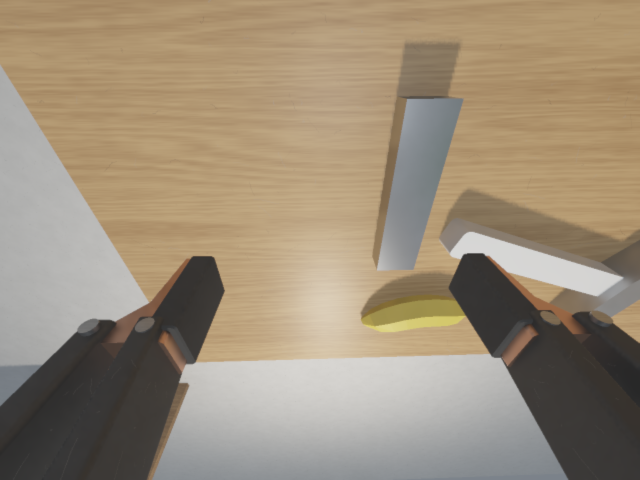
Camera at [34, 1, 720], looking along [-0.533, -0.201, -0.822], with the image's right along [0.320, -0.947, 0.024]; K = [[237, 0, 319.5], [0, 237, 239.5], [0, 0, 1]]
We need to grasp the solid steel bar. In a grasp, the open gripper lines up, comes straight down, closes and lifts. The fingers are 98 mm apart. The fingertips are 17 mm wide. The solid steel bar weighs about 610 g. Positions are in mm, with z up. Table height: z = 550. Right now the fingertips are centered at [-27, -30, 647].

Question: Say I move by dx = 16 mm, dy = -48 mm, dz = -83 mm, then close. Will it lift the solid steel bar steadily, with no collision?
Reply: Yes.
